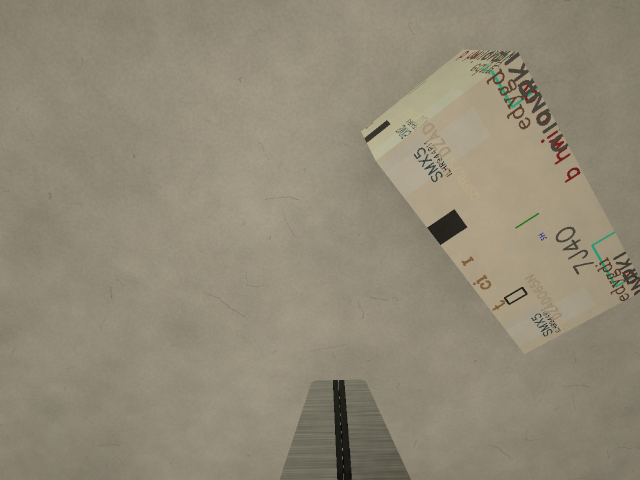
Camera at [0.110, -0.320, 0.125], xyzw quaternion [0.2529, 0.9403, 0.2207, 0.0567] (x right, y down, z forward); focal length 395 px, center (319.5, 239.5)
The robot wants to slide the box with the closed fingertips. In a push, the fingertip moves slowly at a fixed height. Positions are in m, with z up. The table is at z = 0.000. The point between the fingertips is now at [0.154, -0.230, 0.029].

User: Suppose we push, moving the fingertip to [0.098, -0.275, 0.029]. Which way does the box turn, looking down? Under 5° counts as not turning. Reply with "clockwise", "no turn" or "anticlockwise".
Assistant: clockwise

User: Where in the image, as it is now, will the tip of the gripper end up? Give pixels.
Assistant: [446, 190]

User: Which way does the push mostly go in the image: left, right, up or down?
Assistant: up

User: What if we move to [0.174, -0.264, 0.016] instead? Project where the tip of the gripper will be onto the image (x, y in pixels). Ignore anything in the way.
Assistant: [237, 312]

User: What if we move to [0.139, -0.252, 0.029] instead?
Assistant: [346, 318]

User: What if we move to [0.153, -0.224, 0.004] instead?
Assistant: [346, 342]

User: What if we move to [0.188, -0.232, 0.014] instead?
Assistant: [257, 381]

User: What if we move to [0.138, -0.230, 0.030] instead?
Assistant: [384, 366]

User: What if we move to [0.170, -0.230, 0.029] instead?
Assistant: [298, 400]
